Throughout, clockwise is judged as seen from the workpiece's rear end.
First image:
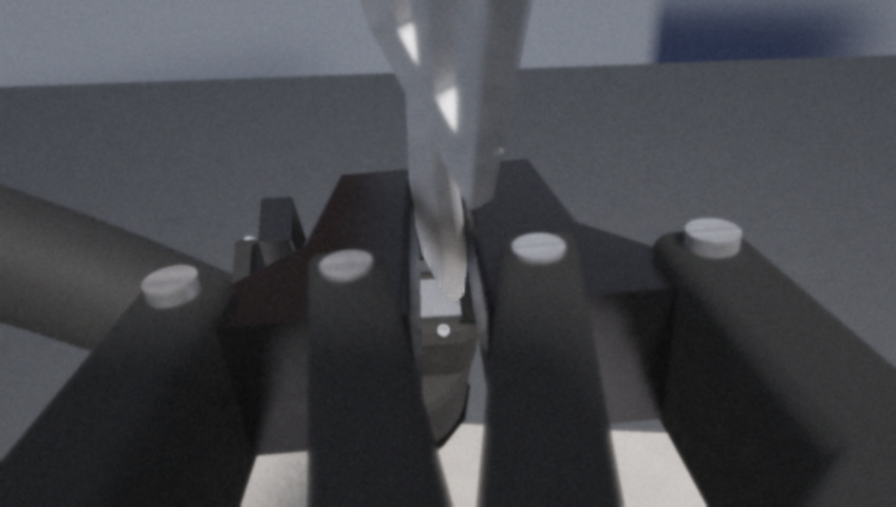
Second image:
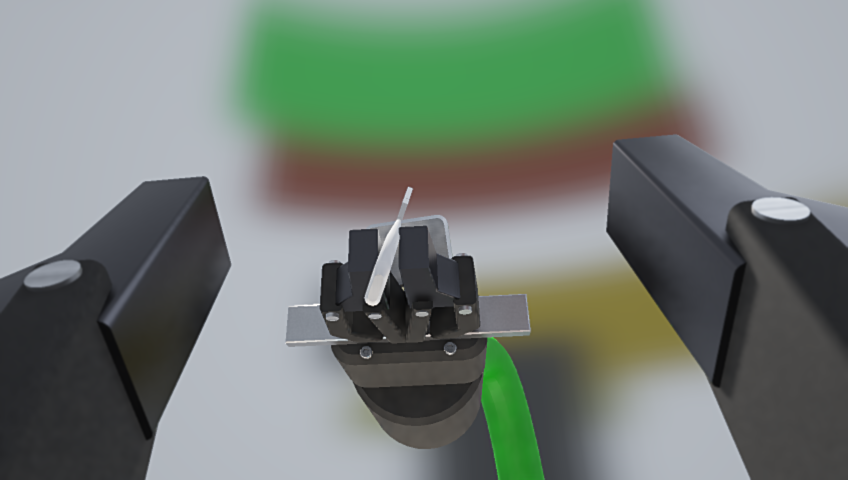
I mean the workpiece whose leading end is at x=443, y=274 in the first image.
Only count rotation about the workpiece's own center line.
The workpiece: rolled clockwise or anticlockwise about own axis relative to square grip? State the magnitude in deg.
Anticlockwise, 23 deg
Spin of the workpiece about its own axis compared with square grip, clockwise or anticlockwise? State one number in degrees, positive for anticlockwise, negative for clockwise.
23
